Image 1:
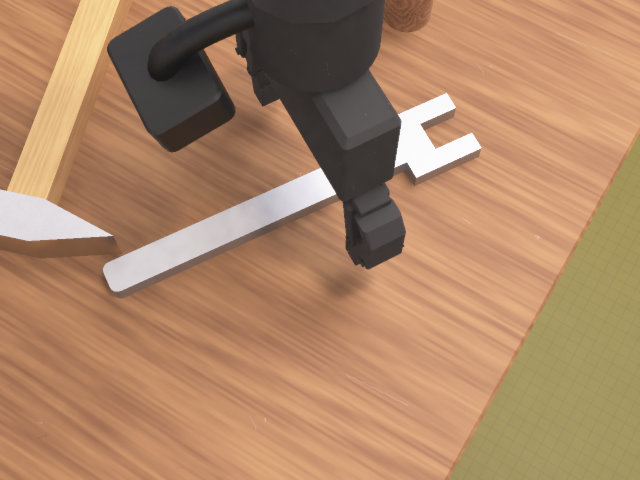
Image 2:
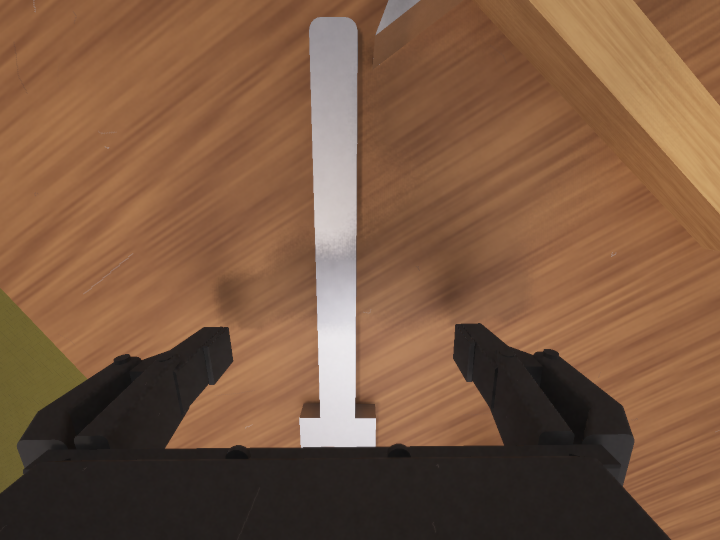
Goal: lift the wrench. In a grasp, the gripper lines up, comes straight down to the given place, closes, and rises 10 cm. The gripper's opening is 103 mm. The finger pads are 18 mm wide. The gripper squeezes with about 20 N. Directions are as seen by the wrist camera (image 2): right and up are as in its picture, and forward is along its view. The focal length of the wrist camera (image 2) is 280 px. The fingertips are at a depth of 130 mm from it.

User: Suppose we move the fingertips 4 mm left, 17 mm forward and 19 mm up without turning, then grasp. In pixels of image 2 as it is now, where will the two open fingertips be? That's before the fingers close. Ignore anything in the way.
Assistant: [239, 299] and [435, 296]

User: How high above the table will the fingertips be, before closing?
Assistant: 5 mm

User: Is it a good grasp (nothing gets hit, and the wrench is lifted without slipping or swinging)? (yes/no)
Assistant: yes
